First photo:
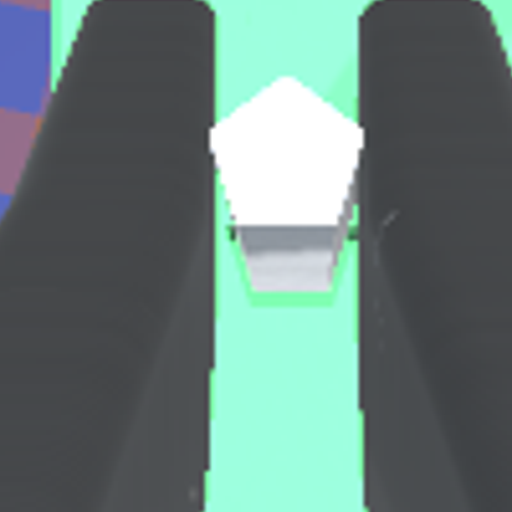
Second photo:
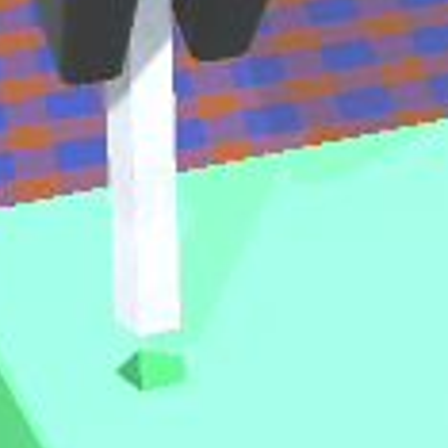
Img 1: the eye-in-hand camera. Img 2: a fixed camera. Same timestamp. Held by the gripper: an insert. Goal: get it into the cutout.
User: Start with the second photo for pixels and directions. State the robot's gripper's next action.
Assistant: It's lined up and straight, so push it straight in.
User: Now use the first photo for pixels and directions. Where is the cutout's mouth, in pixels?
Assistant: x=291, y=250
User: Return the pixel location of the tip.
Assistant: x=291, y=238
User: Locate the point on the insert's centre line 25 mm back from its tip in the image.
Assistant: x=289, y=203
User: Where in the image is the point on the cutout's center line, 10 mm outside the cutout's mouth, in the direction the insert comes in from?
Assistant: x=291, y=238
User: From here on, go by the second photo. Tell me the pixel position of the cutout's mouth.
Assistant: x=152, y=369
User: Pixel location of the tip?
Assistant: x=150, y=316
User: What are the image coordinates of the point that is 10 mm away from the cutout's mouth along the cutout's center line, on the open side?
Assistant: x=150, y=290
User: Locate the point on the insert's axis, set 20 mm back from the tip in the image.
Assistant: x=144, y=152
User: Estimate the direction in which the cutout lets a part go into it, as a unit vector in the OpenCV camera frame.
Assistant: [-0.04, 0.85, 0.52]
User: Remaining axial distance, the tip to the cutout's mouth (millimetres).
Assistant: 7 mm
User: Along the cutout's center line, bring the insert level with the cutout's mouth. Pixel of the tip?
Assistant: x=152, y=368
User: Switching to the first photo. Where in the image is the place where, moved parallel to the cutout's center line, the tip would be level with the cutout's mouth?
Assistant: x=291, y=246
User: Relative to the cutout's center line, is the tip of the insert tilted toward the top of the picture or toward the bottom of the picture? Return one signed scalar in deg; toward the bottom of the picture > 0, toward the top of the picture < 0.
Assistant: 0
